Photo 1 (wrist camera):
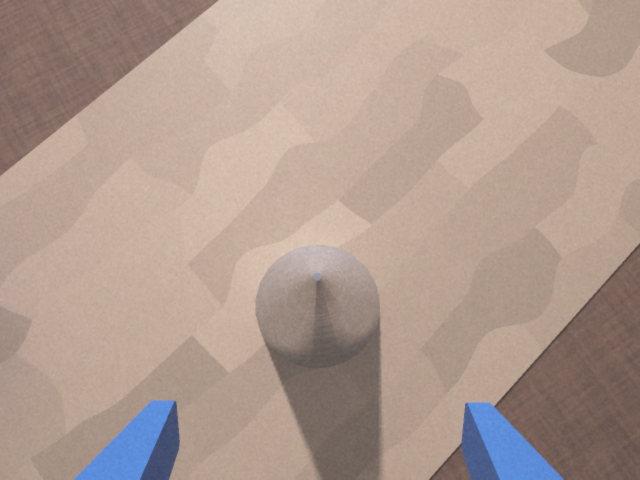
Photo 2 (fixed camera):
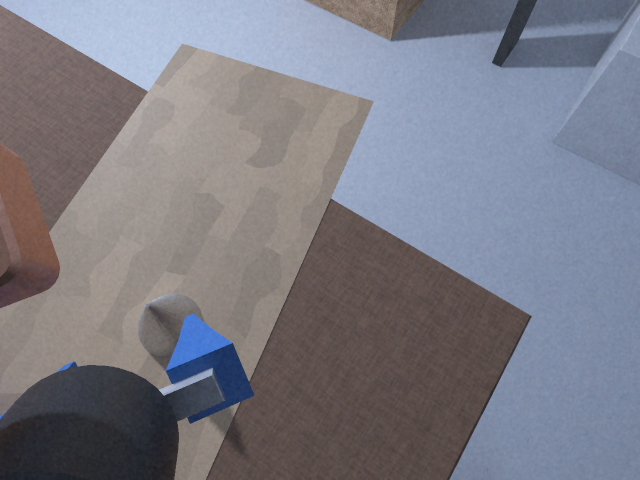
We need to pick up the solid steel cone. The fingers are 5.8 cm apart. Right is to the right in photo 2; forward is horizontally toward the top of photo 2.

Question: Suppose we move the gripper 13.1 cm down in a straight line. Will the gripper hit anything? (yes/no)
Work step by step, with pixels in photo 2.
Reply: Path of the gripper's tip: [135, 347] to [197, 382]
Height above the table: 10.2 cm to -2.8 cm
After 10.1 cm, a finger hits the table at [228, 365].
Answer: yes
